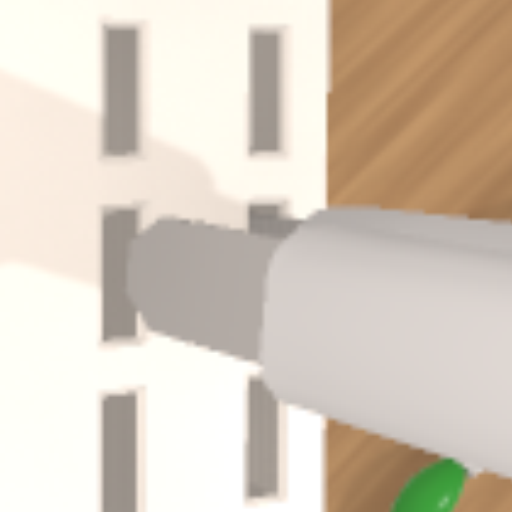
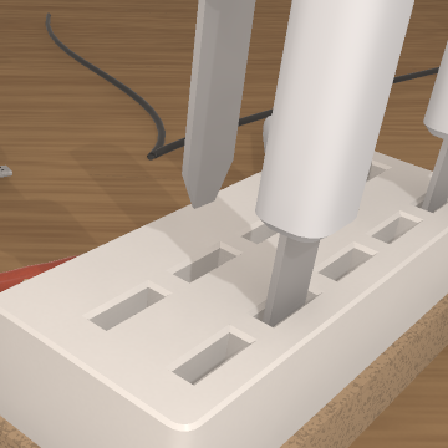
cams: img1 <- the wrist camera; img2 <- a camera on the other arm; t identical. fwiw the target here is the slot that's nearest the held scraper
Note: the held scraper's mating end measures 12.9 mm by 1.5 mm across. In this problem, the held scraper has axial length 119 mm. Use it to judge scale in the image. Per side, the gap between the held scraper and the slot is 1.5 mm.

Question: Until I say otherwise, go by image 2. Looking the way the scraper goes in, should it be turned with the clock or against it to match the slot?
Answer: Against it
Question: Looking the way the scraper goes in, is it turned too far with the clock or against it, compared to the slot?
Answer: With it
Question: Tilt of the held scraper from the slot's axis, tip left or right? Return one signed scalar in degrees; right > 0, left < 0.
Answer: 0.6
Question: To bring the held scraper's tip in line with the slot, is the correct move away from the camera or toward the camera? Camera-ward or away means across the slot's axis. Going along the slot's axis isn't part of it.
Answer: Toward
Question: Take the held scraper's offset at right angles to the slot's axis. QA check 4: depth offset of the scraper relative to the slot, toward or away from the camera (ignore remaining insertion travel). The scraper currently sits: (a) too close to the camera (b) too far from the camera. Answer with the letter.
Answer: b
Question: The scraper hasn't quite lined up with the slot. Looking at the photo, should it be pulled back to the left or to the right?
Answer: It should be pulled back to the right.
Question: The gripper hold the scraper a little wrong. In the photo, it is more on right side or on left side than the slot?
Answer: Left side
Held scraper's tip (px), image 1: (130, 266)
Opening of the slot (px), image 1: (123, 275)
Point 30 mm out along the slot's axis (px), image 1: (243, 300)
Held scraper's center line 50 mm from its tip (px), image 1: (365, 324)
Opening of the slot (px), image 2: (205, 261)
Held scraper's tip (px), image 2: (203, 204)
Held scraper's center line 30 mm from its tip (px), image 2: (222, 49)
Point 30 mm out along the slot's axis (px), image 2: (225, 116)
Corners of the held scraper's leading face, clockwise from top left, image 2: (192, 207), (211, 199), (214, 200), (195, 208)
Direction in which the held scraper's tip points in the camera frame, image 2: [-0.07, 0.80, 0.59]
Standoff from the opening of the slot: 10.5 mm
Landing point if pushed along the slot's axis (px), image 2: (197, 250)
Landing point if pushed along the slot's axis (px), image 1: (92, 259)
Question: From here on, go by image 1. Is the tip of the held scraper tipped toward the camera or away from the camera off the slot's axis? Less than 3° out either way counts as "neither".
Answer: neither
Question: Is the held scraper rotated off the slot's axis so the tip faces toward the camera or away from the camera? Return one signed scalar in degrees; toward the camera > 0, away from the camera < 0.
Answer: 0.5
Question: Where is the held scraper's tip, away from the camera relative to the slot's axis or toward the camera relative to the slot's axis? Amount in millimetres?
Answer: Toward, 4.3 mm
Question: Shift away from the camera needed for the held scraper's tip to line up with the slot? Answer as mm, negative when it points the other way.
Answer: 4.3
